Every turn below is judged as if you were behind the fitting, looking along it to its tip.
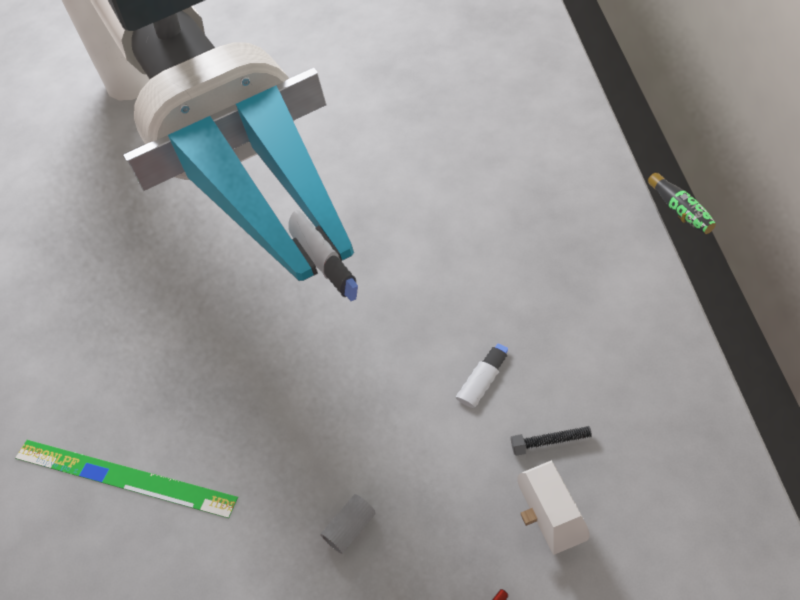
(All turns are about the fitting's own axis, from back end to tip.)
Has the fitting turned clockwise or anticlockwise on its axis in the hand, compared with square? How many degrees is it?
17° anticlockwise
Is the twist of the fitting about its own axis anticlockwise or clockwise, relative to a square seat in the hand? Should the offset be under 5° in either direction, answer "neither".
Anticlockwise
